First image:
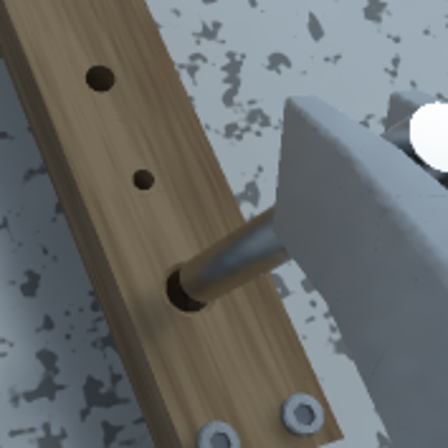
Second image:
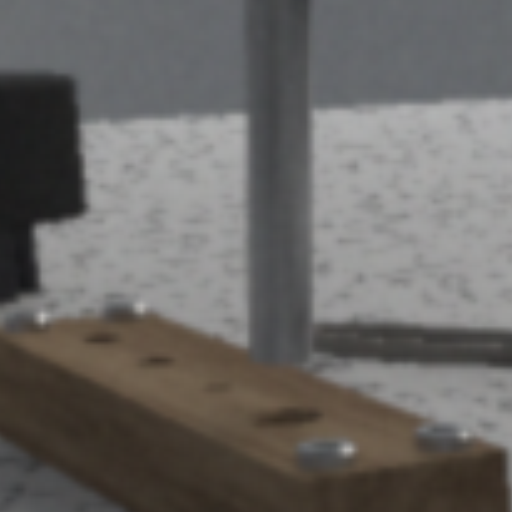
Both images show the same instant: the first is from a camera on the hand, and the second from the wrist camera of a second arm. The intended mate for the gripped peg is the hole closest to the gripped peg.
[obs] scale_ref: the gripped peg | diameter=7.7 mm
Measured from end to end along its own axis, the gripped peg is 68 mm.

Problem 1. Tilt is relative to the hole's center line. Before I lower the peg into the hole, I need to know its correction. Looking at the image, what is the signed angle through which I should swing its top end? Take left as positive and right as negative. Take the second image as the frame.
3.6°
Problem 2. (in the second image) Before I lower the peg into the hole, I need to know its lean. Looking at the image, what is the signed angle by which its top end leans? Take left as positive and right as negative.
-3.6°
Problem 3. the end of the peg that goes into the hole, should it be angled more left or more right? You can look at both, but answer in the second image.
right
